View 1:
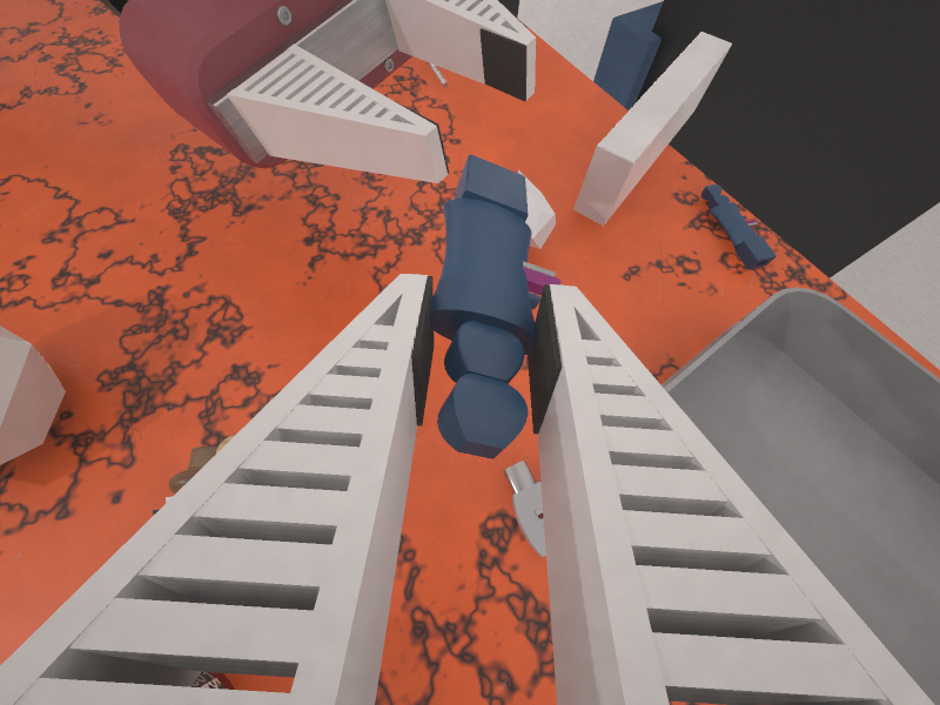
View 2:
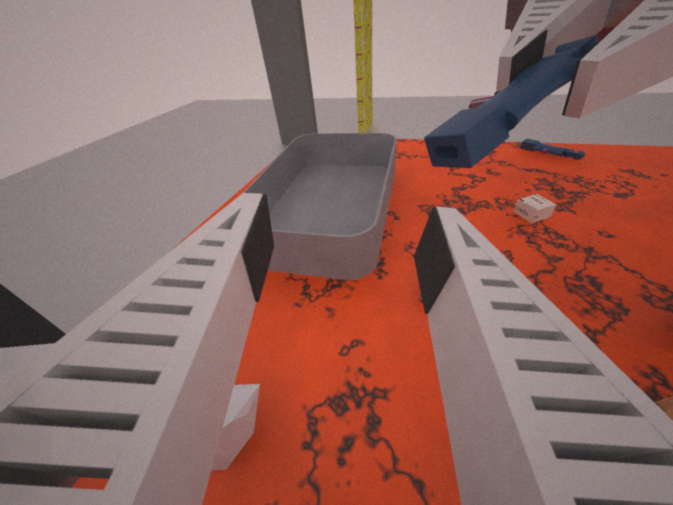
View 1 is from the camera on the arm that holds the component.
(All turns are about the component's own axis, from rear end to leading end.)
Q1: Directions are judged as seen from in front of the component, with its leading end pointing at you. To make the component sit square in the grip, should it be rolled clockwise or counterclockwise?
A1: clockwise

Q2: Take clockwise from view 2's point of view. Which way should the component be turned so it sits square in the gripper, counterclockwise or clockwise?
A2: clockwise
